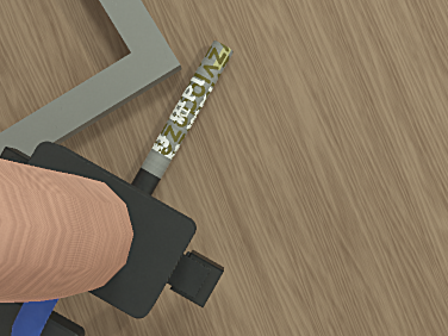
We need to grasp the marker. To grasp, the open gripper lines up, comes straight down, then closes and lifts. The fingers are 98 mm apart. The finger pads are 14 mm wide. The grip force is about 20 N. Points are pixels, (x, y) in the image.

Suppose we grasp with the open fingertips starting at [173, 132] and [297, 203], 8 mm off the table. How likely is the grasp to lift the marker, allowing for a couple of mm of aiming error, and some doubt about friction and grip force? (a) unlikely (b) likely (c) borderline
a
